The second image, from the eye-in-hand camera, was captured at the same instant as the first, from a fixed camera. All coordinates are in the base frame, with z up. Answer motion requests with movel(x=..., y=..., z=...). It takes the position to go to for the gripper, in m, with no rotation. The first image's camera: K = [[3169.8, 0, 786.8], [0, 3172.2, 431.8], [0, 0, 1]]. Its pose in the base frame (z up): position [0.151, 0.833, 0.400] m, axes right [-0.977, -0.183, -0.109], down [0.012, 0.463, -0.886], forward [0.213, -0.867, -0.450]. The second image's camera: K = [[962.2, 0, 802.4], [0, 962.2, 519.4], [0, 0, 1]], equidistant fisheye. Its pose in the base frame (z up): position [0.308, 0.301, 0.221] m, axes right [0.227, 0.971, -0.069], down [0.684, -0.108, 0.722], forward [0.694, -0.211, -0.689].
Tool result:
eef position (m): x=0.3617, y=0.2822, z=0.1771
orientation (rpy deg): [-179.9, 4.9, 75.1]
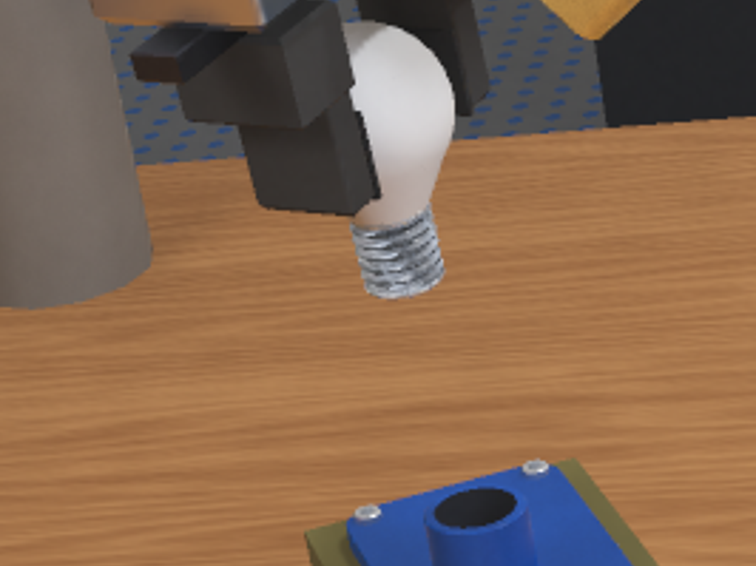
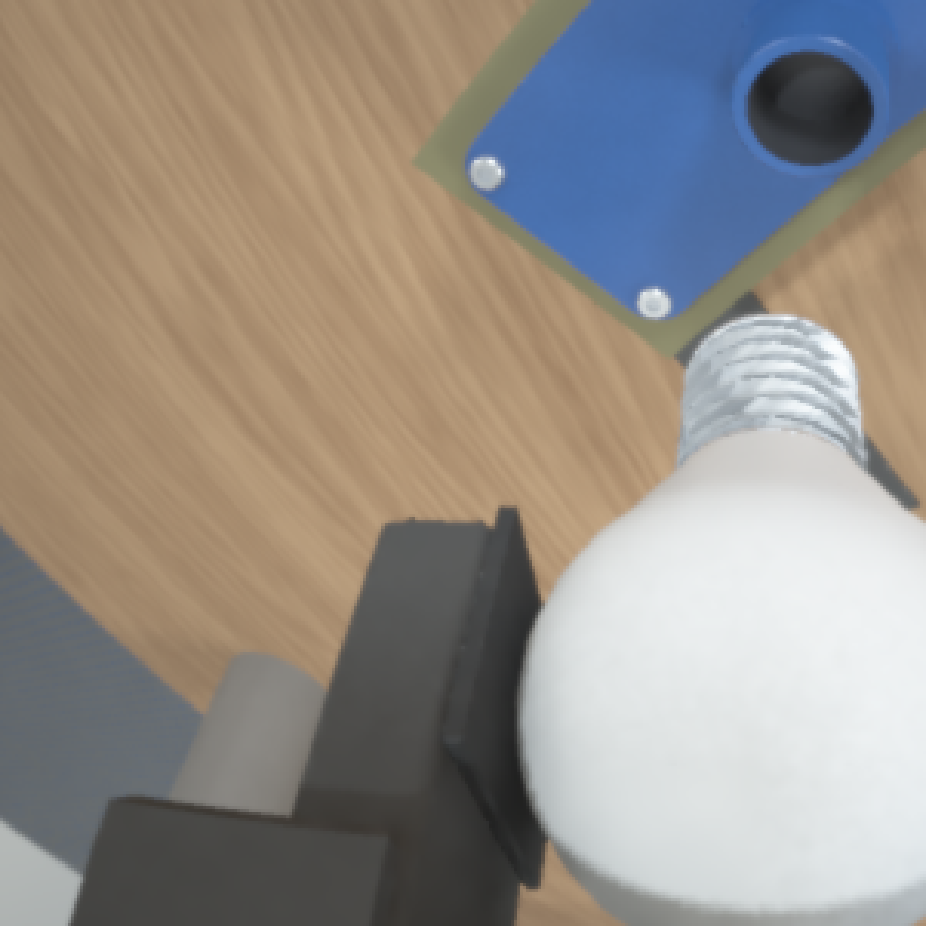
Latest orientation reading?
[-179.9, 4.9, 75.1]

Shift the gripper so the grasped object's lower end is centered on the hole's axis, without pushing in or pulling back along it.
movel(x=0.3547, y=0.2842, z=0.1771)
